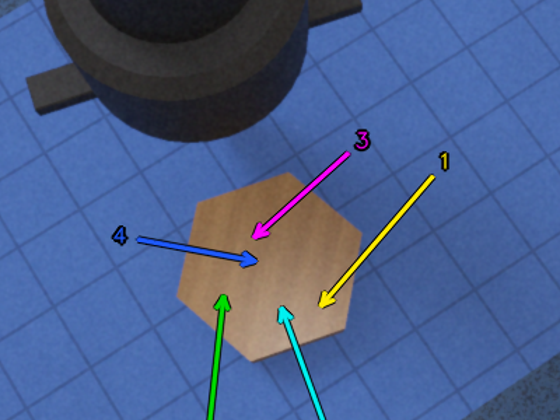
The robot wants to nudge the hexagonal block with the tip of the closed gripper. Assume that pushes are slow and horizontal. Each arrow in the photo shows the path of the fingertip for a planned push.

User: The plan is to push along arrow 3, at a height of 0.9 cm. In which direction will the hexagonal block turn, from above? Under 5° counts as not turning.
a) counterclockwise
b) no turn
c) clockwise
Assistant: a
